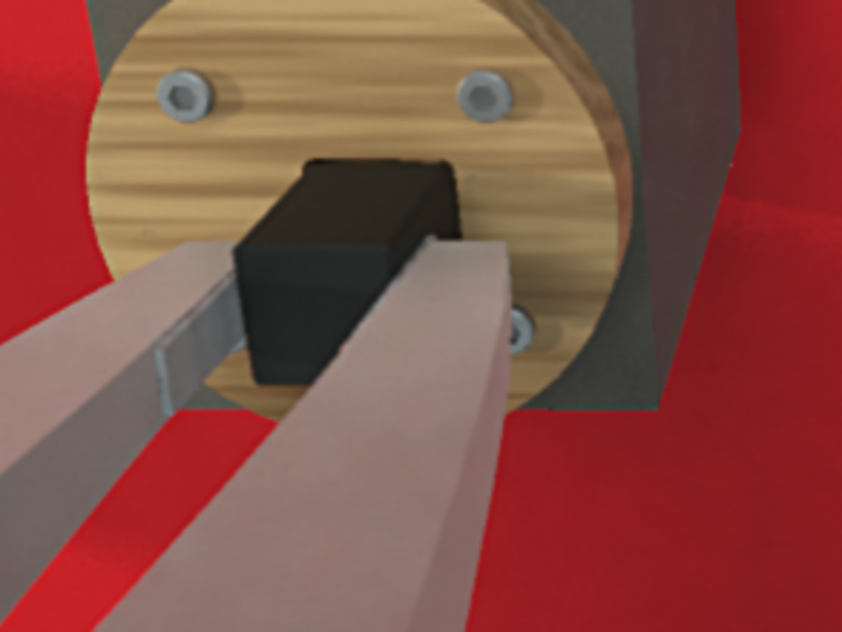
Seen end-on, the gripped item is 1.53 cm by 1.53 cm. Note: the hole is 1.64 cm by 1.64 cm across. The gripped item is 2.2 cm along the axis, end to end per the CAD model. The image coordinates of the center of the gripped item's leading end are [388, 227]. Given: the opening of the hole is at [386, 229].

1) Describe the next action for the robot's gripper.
It's lined up and straight, so push it straight in.
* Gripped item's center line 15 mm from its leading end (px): [342, 289]
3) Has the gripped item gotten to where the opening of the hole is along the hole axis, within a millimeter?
Yes
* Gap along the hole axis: 0.2 mm
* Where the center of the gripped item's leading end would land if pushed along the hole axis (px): [388, 226]
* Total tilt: 0 deg
